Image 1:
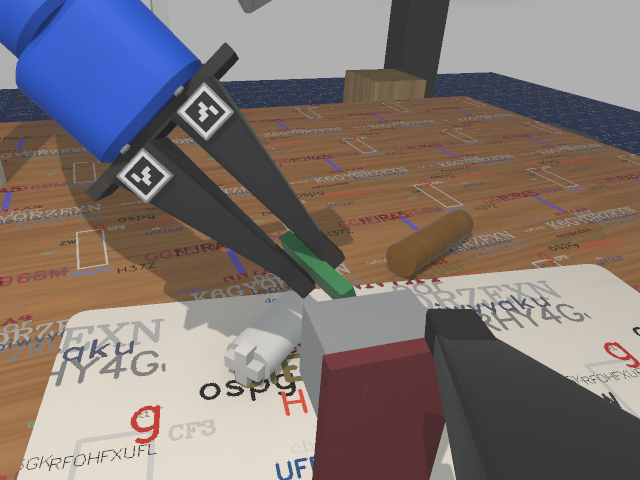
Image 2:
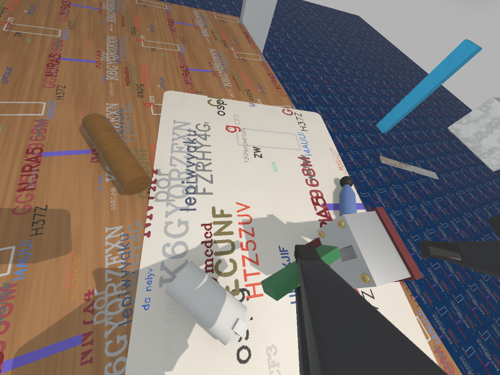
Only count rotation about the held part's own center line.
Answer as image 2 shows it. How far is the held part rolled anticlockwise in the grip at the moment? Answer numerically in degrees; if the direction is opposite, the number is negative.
+22
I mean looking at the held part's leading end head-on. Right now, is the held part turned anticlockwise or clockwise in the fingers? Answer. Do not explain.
clockwise
